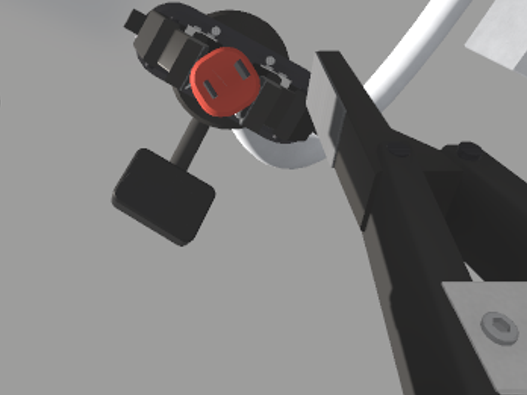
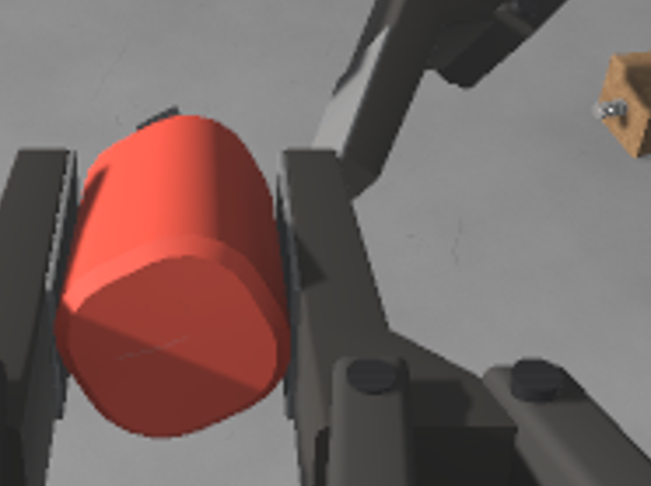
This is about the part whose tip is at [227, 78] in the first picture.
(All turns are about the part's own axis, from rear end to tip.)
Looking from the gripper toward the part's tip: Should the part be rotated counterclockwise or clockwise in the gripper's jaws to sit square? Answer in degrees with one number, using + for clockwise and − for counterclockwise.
28.6

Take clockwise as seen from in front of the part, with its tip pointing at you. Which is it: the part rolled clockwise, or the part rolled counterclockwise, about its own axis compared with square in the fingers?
Clockwise

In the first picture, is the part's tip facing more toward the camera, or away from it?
Toward

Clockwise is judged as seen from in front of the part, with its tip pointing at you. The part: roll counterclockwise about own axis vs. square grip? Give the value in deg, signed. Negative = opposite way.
-28.6
